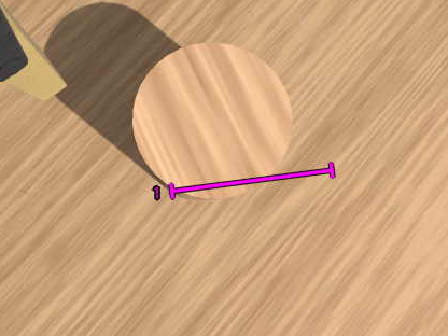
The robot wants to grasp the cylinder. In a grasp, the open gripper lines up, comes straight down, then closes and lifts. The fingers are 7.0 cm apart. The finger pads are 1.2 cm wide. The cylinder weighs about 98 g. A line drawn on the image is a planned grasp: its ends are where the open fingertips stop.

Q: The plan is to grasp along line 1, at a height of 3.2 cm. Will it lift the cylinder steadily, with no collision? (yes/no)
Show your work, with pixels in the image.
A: Open fingertips: (172, 191) and (331, 170)
Way in: a finger hits the cylinder at (168, 172).
Answer: no
